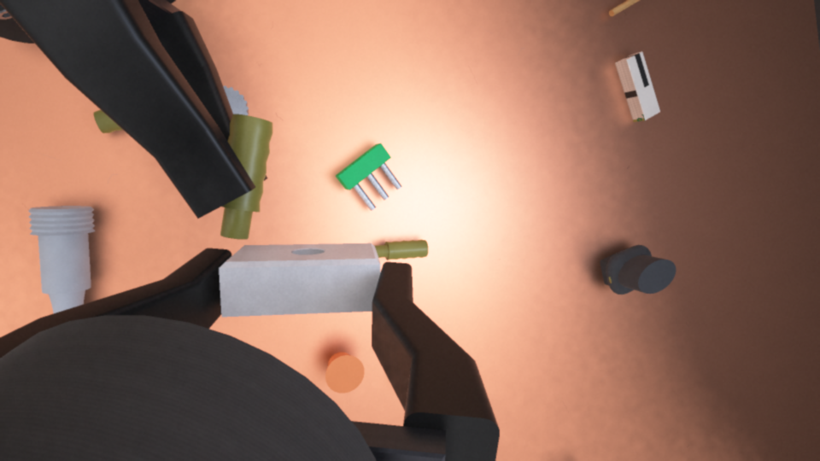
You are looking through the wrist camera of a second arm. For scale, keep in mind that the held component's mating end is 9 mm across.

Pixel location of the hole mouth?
[308, 251]
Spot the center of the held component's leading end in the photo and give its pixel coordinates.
[234, 237]
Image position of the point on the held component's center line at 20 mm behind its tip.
[243, 177]
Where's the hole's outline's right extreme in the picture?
[324, 250]
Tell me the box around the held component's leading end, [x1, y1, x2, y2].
[220, 234, 247, 239]
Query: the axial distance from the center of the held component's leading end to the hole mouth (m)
0.004 m
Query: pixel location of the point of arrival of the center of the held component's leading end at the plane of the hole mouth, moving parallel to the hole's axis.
[234, 247]
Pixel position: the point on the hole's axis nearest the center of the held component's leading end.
[308, 240]
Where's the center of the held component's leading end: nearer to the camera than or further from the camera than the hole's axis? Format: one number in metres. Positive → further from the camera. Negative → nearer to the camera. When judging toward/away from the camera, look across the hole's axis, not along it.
0.012
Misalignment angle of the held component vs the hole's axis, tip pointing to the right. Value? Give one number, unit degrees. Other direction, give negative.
-11
